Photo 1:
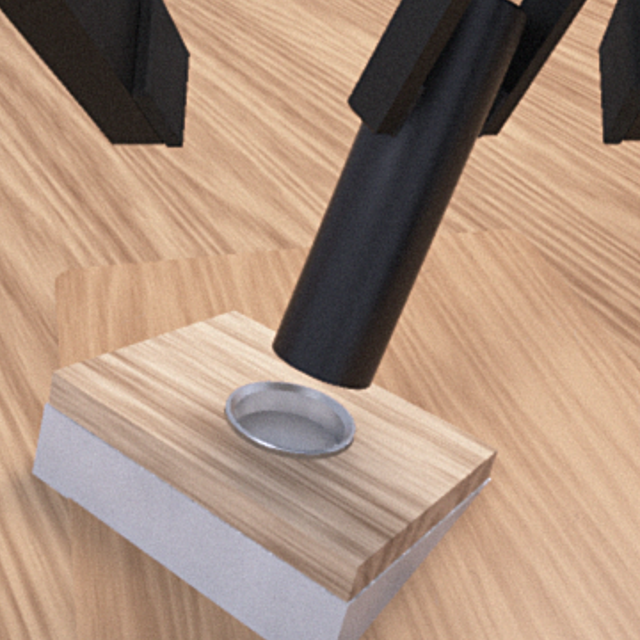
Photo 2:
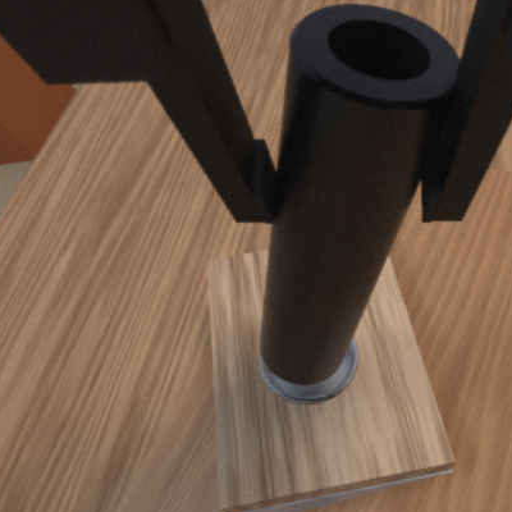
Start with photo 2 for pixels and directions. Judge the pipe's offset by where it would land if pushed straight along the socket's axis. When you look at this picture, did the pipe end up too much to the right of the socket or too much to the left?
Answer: left
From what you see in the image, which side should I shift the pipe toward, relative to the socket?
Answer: The right
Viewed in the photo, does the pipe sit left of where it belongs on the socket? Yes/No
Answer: Yes
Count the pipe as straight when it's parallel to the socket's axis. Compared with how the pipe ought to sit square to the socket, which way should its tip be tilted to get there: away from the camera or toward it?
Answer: Toward it
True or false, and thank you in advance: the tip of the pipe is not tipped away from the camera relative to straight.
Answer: False
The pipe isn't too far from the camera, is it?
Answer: No, it isn't.
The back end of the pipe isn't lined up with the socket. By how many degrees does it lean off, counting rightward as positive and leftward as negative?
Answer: +12°
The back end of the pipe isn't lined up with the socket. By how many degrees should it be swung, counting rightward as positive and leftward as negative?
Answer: -12°
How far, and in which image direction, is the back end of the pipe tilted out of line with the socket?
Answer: 12° to the right
